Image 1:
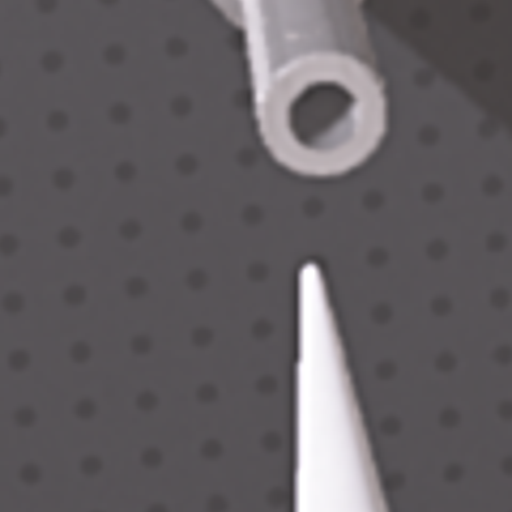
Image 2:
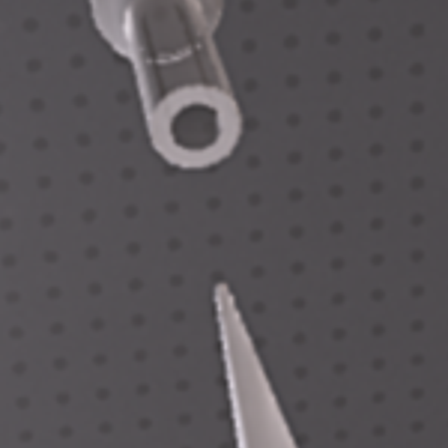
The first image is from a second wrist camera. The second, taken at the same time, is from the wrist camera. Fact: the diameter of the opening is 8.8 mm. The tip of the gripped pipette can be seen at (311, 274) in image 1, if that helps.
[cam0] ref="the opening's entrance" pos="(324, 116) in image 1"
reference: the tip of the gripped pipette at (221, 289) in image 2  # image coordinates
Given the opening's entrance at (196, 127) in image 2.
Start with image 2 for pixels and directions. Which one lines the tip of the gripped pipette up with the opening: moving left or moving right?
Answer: Right
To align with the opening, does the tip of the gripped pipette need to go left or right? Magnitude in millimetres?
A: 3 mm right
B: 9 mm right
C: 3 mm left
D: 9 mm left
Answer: A
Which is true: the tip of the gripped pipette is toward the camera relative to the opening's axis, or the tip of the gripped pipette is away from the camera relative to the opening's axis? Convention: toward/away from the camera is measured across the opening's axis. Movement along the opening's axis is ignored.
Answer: Away
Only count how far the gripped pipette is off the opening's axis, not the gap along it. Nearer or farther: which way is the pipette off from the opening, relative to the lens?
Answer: Farther
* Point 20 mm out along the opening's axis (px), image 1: (340, 189)
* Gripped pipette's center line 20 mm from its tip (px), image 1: (325, 382)
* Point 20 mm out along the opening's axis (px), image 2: (212, 182)
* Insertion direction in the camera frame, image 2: [-0.10, -0.31, 0.95]
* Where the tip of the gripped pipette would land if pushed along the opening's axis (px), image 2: (184, 154)
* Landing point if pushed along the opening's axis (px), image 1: (282, 103)
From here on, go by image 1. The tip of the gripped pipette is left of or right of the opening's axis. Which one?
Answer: Left
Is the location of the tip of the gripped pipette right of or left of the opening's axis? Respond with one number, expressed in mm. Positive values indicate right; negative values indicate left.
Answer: -5
